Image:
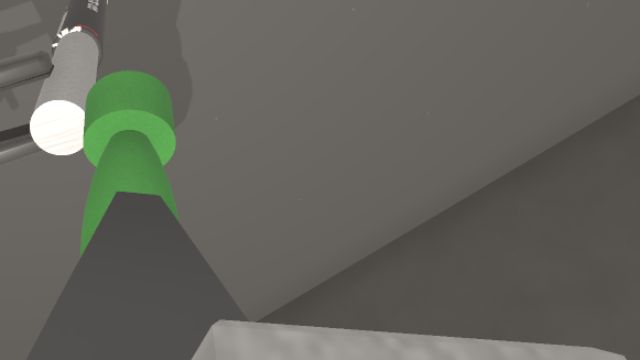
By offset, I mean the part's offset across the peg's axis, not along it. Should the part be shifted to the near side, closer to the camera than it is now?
No
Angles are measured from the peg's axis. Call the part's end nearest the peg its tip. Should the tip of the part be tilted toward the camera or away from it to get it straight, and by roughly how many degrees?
Away from the camera, 17°
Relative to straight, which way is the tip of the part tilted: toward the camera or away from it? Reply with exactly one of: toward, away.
toward
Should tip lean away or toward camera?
away
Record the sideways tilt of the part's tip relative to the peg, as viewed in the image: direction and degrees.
Left, 2°
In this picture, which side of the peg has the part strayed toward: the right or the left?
It has strayed toward the right.
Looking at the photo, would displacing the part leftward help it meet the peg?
Yes
